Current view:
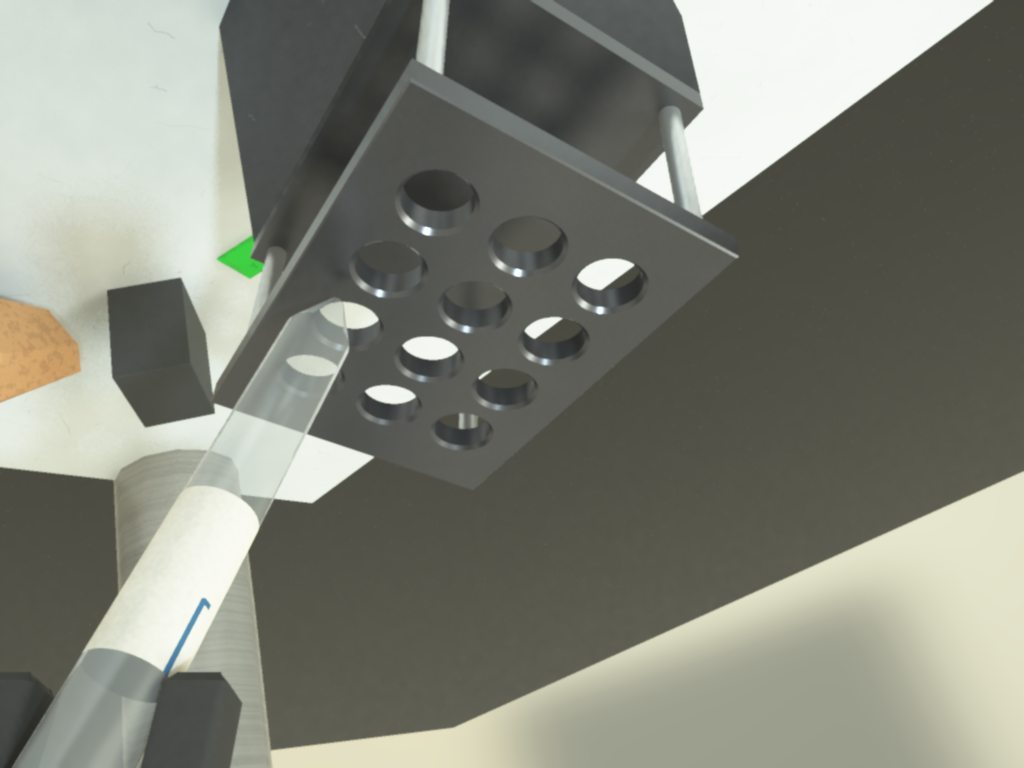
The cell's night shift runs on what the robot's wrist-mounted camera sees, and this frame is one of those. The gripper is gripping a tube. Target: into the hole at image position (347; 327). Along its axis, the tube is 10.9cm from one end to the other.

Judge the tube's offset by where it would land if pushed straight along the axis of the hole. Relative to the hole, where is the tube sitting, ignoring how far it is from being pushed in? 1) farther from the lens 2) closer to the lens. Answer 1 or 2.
2

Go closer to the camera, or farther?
Farther.

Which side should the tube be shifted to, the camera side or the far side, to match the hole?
The far side, 10.8 mm.

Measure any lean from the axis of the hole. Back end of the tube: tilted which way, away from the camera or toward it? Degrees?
Toward the camera, 7°

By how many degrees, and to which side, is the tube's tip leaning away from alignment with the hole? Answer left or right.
13 degrees, right

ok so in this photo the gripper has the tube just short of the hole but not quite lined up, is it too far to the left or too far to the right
too far to the left
